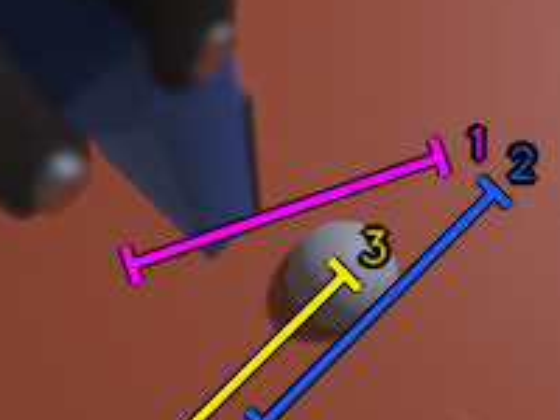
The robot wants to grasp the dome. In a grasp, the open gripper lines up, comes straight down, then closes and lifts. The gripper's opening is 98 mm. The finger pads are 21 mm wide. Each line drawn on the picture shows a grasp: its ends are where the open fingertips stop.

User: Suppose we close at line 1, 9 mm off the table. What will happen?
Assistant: A finger catches its edge, and pushes it aside.
